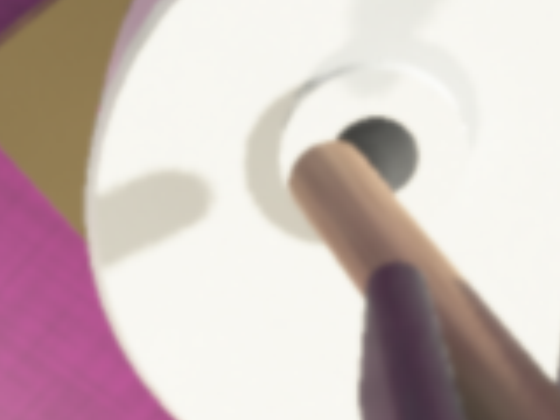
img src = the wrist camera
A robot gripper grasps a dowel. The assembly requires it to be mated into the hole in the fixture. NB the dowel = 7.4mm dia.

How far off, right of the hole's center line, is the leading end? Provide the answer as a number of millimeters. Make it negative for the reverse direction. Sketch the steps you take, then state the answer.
Leading end at [323, 173], hole at [374, 157]
Gap along the axis ≈ 6.3 mm
Pushed straight in, it lands at [320, 146]
Its miss has a component of 51.8 px left
Scale that way ≈ 10.62 px/mm
Offset = 51.8 / 10.62 = 4.9 mm
Answer: -4.9

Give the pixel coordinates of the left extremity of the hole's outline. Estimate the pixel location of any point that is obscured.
[329, 164]

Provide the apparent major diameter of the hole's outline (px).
91 px

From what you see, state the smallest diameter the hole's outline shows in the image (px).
82 px

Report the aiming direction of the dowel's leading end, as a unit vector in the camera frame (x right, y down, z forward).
[-0.21, -0.45, 0.87]

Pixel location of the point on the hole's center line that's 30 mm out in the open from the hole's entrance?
[399, 310]

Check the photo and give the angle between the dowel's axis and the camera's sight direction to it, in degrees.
29 deg
